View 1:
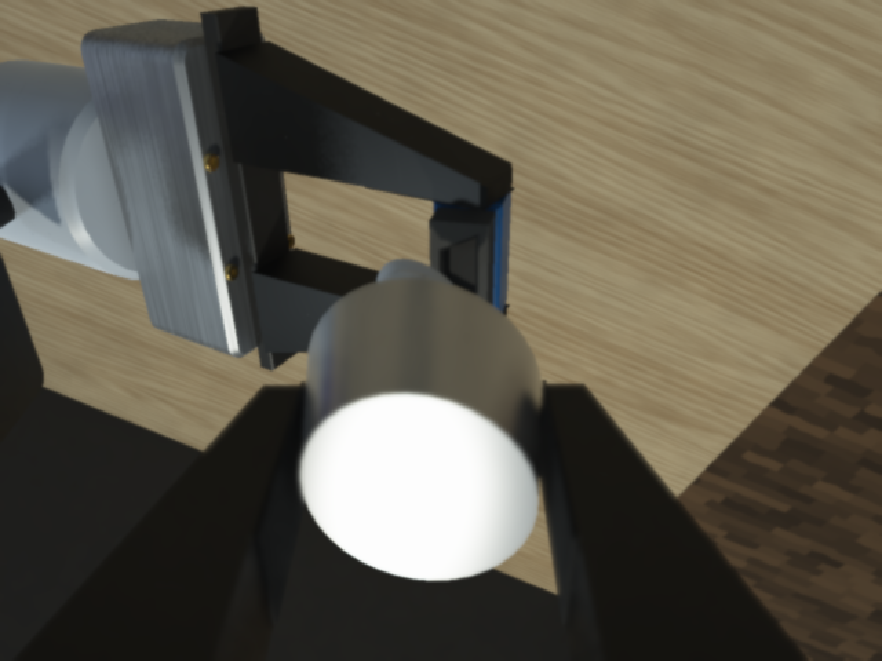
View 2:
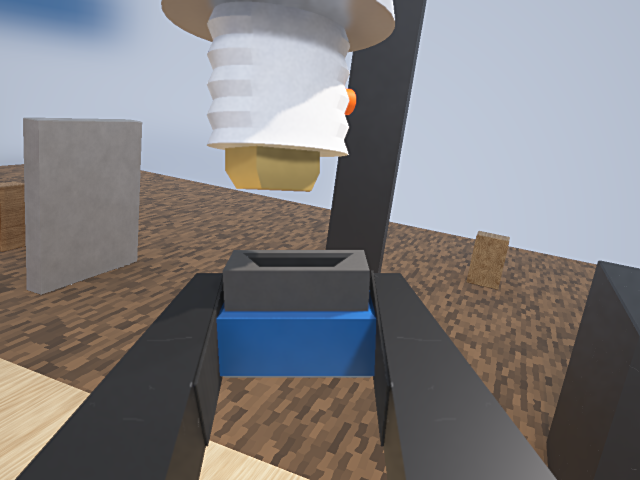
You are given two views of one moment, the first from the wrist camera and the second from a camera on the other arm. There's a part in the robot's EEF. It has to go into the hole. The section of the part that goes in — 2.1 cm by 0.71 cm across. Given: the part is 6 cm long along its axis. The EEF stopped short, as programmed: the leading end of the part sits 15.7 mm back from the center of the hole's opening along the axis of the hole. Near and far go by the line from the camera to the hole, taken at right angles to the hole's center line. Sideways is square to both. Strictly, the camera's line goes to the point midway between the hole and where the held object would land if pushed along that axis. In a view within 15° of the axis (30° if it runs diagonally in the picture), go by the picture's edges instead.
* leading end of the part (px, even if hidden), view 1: (430, 298)
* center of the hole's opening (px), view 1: (458, 280)
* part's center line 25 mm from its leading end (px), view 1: (427, 362)
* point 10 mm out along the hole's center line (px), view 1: (449, 300)
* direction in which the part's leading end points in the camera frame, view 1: [0.01, -0.53, 0.85]
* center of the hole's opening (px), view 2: (297, 259)
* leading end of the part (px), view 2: (280, 190)
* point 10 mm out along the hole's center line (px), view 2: (296, 214)
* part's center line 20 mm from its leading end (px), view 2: (281, 89)
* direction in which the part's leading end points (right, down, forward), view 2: [-0.02, 1.00, 0.05]
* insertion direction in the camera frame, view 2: [0.00, 0.96, 0.28]
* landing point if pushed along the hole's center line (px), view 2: (282, 263)
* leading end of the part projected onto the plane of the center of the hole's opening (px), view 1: (446, 268)

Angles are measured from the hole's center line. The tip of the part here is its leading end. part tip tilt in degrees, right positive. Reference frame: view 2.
-2

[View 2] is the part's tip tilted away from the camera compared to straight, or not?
no

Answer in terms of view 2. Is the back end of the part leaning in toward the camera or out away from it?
away

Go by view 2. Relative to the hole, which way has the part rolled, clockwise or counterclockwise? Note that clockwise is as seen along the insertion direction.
counterclockwise

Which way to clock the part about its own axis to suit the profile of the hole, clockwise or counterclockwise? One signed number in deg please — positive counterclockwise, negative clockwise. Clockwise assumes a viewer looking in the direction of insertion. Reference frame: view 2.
-32

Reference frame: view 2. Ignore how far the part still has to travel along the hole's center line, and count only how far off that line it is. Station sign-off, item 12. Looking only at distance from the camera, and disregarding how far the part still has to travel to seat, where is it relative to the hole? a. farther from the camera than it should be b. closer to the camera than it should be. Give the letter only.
b

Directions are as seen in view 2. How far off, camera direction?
3 mm too close to the camera.

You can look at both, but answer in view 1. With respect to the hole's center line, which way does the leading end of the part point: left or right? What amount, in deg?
12 degrees left
